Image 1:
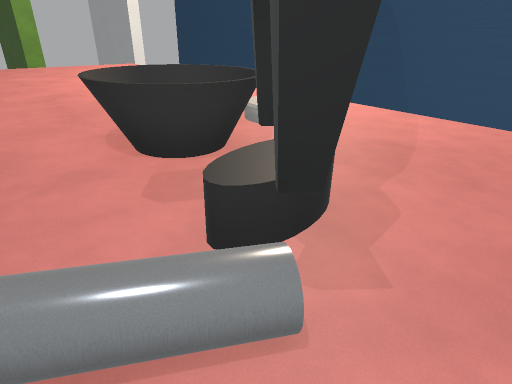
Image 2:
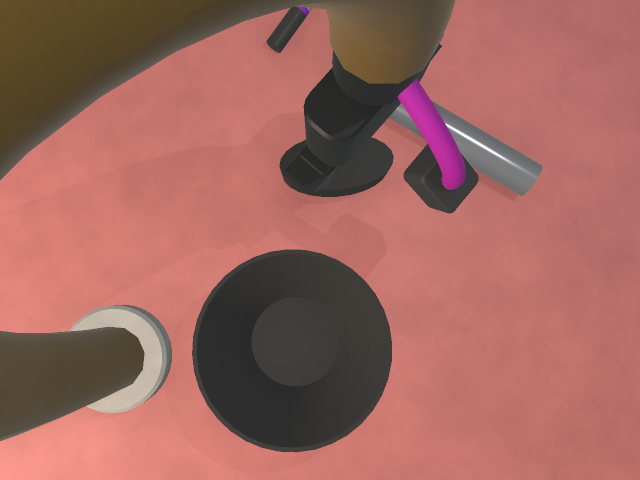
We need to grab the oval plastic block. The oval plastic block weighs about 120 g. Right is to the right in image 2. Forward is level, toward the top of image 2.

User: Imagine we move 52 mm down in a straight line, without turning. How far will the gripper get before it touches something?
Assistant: About 12 mm
